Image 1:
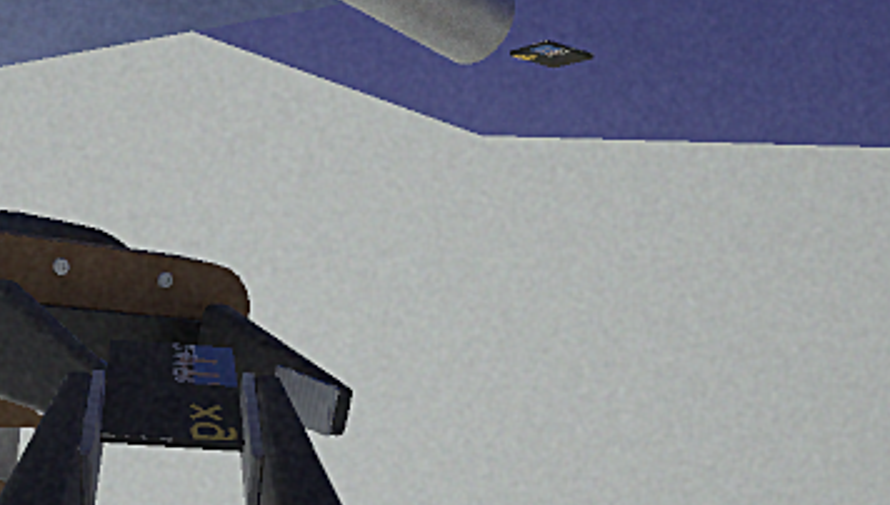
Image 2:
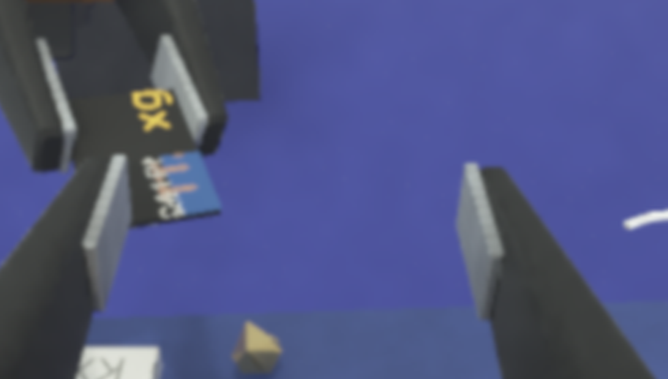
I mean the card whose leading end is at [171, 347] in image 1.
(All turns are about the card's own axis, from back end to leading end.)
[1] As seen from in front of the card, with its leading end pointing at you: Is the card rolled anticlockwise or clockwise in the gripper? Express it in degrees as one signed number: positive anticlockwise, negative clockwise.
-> +4

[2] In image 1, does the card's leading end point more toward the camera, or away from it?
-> away
